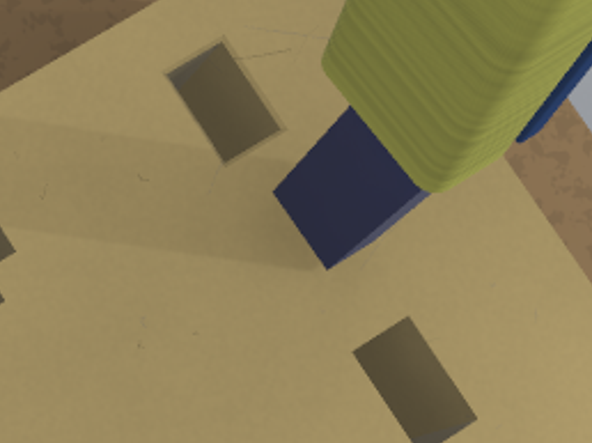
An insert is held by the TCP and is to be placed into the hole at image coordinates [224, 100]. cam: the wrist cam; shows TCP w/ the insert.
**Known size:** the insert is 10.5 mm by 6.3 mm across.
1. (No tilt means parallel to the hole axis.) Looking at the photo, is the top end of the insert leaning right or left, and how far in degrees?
Left, 3°

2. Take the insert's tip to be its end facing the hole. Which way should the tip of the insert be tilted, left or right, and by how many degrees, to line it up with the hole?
Left, 3 degrees

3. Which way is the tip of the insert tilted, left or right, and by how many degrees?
Right, 3 degrees

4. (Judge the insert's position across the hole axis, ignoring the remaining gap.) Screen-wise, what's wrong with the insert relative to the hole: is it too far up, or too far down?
It's too far down on the screen.

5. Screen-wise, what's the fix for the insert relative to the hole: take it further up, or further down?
Take it further up on the screen.

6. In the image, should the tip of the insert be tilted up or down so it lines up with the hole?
up

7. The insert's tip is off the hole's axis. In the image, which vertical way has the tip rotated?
Down

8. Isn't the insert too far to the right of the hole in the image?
Yes

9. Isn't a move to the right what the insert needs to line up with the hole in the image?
No
